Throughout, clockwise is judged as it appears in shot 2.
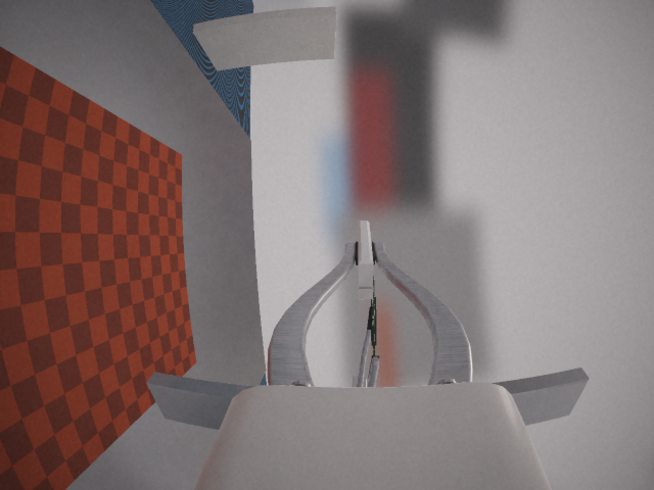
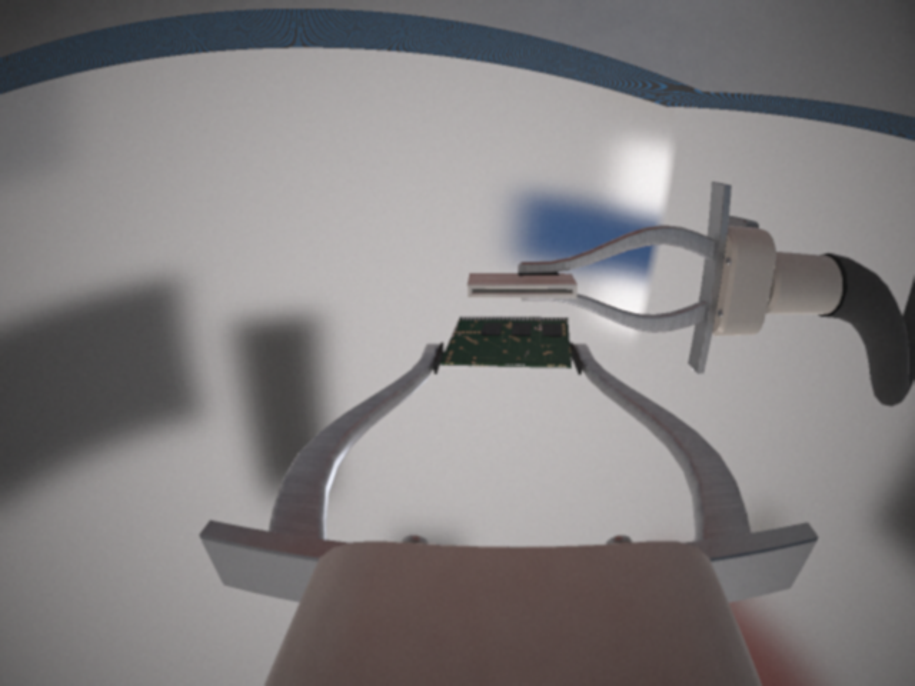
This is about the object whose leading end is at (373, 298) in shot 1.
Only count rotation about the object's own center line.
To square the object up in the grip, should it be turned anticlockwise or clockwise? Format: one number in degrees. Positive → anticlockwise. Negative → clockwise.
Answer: -2
